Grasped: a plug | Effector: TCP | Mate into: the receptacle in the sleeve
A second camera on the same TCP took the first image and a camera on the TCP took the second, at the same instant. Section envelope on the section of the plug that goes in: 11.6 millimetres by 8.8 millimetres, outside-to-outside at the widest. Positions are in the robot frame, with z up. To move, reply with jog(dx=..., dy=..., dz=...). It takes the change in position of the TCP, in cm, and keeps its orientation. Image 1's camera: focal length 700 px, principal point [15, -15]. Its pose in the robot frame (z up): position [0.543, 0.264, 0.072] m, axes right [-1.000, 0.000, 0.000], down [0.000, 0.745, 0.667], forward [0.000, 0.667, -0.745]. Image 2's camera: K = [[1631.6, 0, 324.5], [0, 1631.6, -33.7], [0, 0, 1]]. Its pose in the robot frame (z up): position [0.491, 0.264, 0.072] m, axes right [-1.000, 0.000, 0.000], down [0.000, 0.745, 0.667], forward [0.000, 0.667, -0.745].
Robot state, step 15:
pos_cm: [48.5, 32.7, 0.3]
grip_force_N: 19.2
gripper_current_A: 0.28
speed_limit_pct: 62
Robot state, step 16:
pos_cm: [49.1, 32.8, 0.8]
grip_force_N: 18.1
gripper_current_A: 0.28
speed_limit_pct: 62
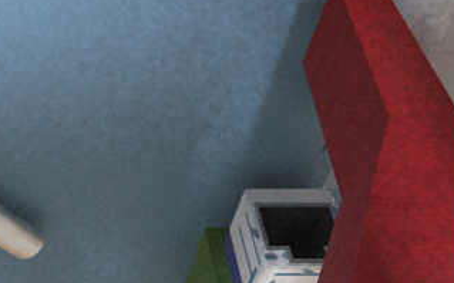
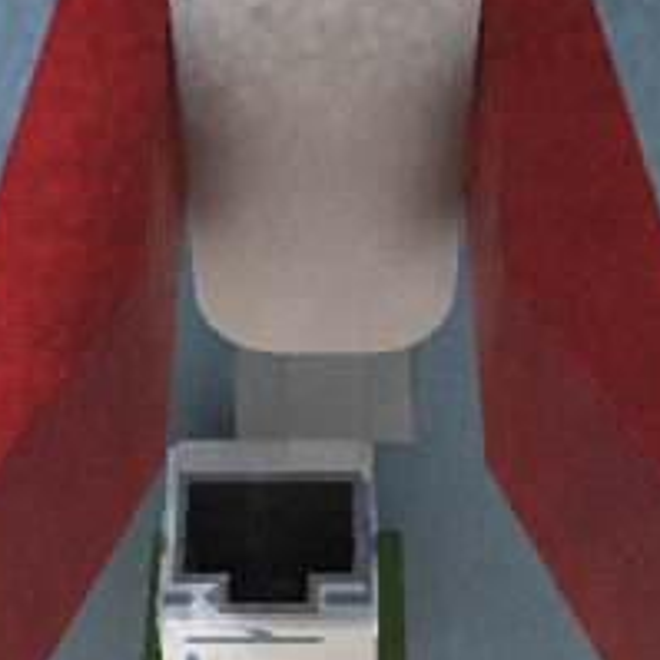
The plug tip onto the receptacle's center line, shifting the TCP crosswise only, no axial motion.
jog(dx=0.4, dy=0.0, dz=0.1)

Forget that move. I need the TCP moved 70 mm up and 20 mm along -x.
jog(dx=-2.0, dy=0.0, dz=7.0)

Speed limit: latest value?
62%
